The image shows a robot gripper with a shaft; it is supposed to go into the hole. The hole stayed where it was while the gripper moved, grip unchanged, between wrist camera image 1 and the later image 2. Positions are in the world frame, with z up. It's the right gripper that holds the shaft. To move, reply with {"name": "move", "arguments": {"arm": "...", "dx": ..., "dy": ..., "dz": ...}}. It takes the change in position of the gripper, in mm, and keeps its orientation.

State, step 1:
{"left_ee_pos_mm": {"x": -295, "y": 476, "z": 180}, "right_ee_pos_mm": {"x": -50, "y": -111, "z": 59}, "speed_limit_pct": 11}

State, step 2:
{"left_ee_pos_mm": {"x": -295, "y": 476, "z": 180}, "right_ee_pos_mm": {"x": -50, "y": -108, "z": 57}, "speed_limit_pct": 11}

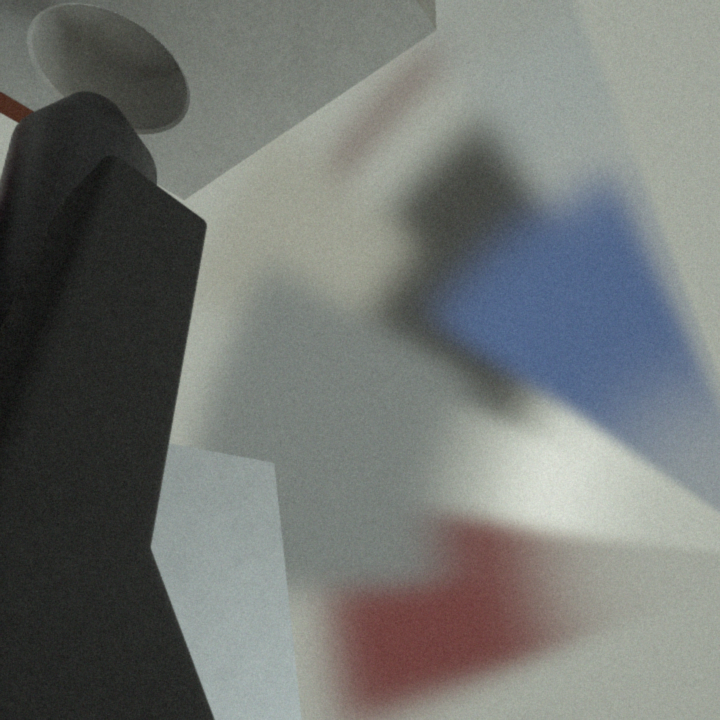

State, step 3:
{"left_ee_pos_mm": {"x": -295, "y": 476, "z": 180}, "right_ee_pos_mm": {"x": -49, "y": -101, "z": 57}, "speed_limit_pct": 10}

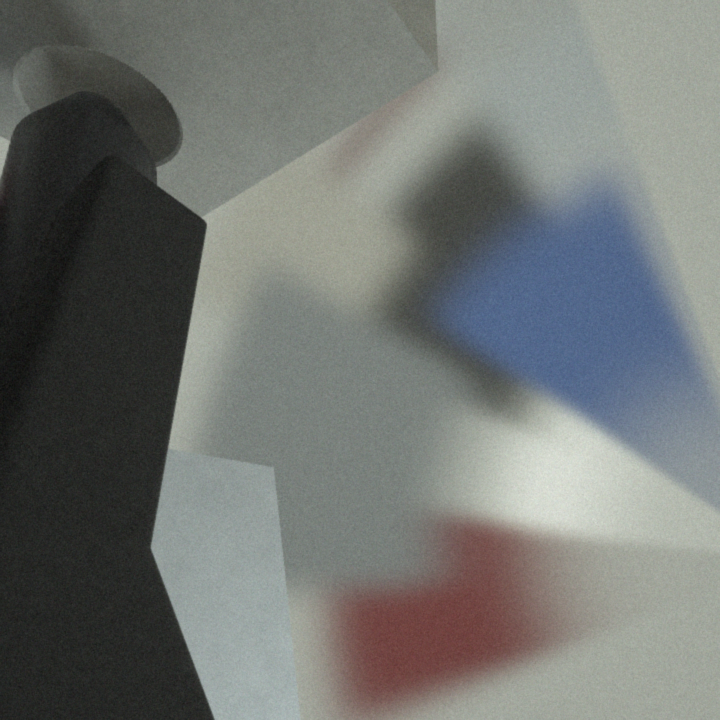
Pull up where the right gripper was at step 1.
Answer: {"x": -50, "y": -111, "z": 59}
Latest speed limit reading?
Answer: 10%
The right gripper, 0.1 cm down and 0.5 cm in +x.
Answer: {"name": "move", "arguments": {"arm": "right", "dx": 5, "dy": 0, "dz": -1}}
